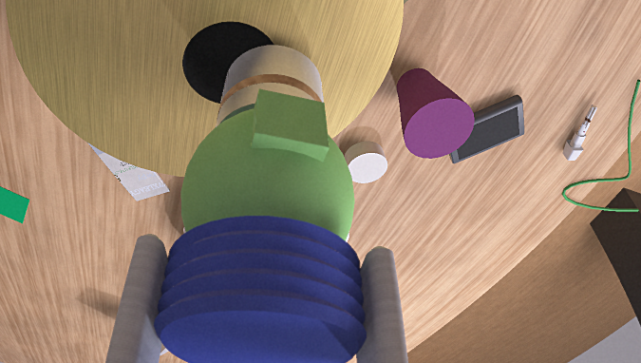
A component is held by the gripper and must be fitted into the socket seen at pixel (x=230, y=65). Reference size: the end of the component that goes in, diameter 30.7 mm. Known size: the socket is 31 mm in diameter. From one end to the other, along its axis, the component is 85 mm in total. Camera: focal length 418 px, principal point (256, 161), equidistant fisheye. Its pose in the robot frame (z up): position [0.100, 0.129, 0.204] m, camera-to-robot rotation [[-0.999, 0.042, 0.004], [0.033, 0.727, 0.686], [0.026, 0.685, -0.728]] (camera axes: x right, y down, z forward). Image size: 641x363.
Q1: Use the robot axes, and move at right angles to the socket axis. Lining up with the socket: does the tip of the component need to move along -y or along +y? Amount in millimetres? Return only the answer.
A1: -y, 6.2 mm
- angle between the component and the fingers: 0 degrees
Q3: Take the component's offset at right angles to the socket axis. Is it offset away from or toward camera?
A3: Away
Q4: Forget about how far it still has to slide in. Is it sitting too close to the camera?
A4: No
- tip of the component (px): (273, 84)
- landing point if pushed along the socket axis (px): (273, 80)
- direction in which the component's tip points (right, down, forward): [0.06, -0.70, 0.71]
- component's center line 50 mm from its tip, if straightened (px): (285, 203)
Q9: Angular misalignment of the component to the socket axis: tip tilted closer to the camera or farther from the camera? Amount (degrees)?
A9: closer, 1 degree
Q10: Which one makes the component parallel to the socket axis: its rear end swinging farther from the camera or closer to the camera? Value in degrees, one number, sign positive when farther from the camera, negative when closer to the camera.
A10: -1
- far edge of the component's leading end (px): (273, 120)
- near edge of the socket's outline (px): (227, 21)
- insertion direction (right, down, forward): [-0.03, -0.69, 0.73]
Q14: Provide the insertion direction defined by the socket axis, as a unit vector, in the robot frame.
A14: [0.00, 0.00, -1.00]
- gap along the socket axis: 2.8 mm
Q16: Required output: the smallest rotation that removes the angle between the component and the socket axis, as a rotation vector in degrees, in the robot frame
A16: [1, -5, 0]
